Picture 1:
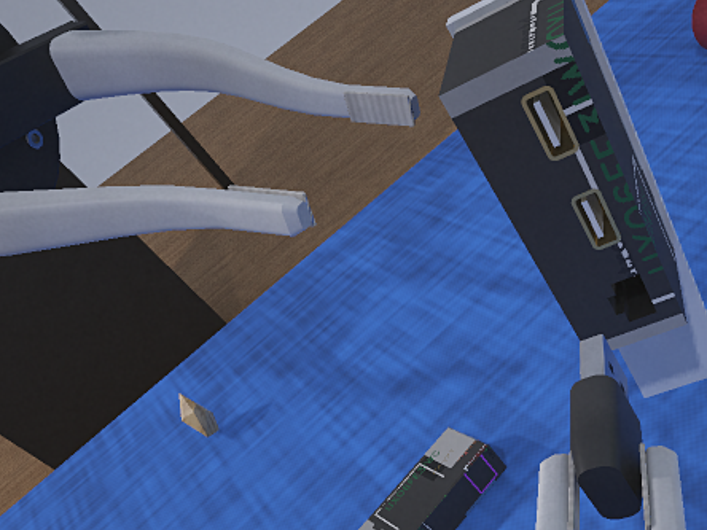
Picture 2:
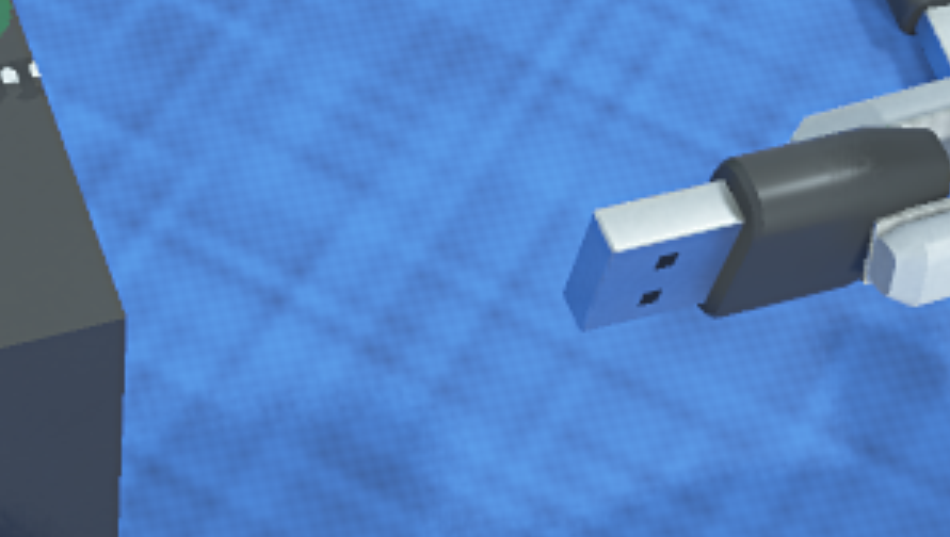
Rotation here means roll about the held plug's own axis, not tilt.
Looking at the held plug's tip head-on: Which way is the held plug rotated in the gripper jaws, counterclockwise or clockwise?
Clockwise
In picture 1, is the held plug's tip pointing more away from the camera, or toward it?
Away
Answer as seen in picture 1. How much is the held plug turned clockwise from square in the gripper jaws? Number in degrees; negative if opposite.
-17
